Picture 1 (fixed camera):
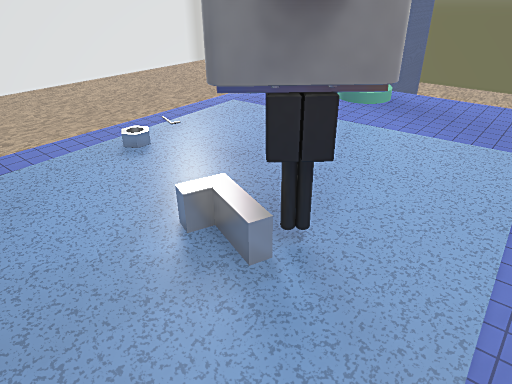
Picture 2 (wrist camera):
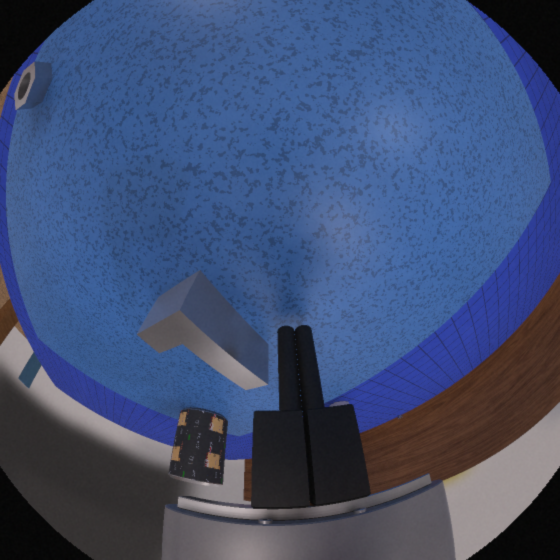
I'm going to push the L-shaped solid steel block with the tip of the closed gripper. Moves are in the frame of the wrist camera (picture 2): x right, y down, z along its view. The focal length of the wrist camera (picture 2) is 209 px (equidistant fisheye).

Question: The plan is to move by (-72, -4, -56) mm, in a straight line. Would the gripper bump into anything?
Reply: Yes.
